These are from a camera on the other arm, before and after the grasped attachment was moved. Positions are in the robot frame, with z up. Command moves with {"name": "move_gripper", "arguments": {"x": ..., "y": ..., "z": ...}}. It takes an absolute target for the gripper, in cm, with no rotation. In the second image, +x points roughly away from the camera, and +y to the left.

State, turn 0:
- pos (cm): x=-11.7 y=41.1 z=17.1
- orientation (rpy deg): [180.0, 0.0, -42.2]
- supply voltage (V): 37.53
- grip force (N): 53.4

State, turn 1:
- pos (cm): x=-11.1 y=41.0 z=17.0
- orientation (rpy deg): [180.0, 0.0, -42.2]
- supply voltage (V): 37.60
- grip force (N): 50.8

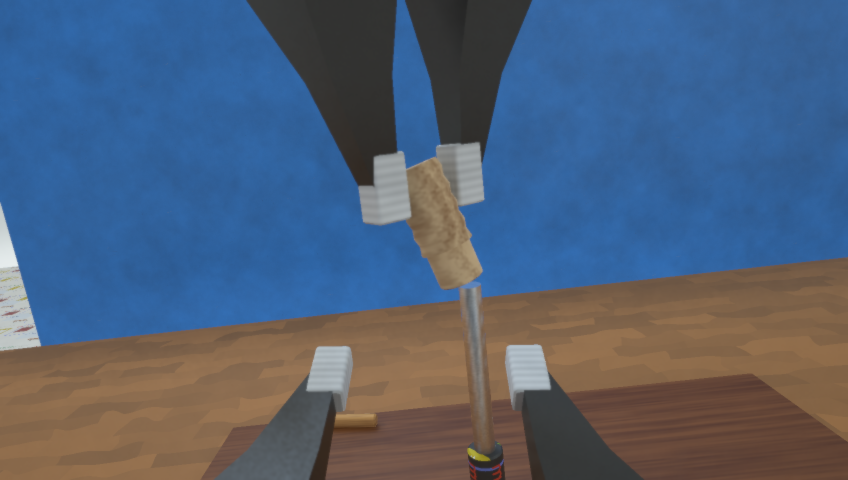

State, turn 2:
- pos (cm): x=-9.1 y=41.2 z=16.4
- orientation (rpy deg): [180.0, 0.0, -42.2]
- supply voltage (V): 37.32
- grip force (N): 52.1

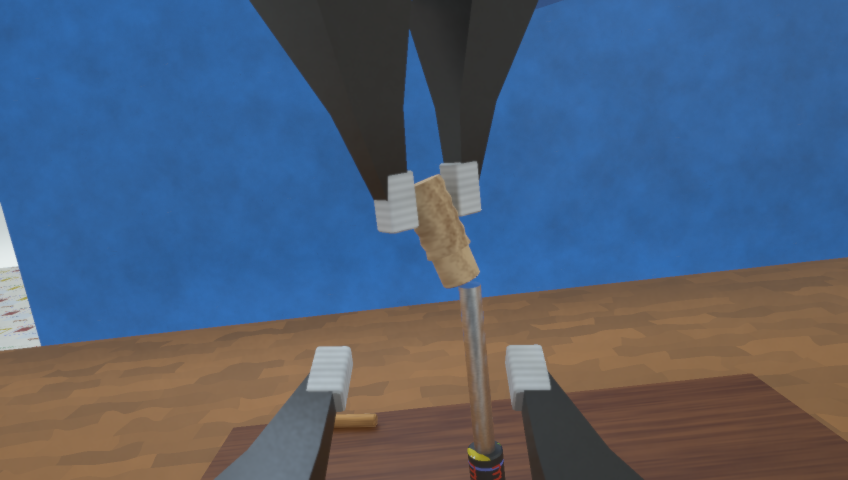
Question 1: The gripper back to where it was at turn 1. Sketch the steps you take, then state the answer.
Now at x=-9.1 y=41.2 z=16.4
Move by x=-2.0 y=-0.2 z=0.6
x: -9.1 - 2.0 = -11.1
y: 41.2 - 0.2 = 41.0
z: 16.4 + 0.6 = 17.0
=> {"name": "move_gripper", "arguments": {"x": -11.1, "y": 41.0, "z": 17.0}}
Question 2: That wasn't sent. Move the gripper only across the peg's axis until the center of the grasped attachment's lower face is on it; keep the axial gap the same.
{"name": "move_gripper", "arguments": {"x": -9.0, "y": 41.0, "z": 16.4}}
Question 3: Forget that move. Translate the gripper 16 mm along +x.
{"name": "move_gripper", "arguments": {"x": -7.5, "y": 41.2, "z": 16.4}}
